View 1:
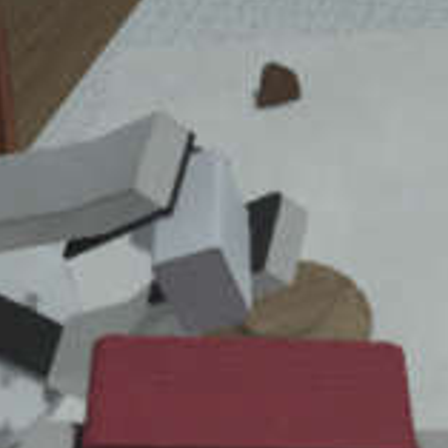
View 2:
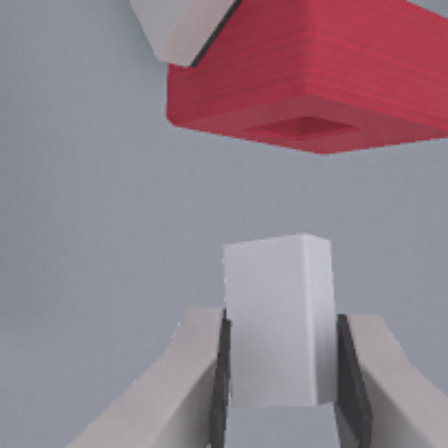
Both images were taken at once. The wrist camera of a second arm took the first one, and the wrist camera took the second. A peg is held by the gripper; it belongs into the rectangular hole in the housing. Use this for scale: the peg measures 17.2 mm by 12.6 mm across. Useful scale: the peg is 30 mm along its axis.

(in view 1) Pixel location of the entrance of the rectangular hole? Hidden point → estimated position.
[227, 403]
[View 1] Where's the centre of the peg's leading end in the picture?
[202, 293]
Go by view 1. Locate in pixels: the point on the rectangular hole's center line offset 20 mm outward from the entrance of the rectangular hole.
[227, 305]
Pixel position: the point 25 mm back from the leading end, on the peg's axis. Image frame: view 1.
[204, 206]
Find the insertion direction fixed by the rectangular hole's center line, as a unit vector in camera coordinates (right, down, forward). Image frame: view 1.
[-0.01, 0.82, -0.57]
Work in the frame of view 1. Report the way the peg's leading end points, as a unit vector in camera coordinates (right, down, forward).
[-0.01, 0.73, -0.69]
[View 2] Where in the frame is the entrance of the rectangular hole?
[301, 129]
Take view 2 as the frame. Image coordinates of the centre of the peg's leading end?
[276, 243]
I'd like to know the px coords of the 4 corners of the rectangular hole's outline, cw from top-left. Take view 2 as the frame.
[242, 130], [308, 116], [362, 129], [294, 140]
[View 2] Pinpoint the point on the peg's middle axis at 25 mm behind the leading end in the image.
[285, 377]
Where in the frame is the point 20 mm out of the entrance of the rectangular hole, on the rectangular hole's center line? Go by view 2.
[296, 234]
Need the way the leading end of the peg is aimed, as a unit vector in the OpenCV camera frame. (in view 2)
[-0.06, -0.99, 0.11]
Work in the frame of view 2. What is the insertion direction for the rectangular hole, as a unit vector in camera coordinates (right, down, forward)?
[0.04, -1.00, -0.01]
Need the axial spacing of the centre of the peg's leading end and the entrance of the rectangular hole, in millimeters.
22 mm
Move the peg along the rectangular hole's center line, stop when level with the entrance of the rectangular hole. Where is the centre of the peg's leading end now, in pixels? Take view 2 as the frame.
[281, 126]
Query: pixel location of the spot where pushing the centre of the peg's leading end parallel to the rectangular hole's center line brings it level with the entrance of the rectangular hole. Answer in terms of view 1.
[199, 399]
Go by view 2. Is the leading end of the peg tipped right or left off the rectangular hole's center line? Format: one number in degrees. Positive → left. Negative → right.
6
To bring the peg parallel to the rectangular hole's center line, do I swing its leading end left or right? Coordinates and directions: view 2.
right
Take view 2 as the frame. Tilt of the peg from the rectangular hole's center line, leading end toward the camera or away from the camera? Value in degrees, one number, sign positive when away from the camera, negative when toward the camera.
6
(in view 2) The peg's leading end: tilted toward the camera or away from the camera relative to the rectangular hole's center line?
away
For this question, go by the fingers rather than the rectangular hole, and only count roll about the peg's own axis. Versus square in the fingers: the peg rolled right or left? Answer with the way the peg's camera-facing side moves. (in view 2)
left
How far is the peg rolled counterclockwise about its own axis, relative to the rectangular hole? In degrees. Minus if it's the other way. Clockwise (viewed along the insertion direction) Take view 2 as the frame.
-22
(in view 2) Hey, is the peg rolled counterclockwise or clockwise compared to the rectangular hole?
clockwise
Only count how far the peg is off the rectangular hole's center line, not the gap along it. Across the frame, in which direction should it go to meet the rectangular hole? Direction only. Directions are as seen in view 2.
right
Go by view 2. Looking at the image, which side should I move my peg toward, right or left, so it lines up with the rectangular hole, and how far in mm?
Right, 4 mm
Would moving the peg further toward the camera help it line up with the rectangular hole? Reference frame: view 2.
No
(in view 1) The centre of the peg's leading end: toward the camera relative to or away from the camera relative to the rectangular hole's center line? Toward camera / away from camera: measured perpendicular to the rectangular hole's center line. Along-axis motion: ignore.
toward
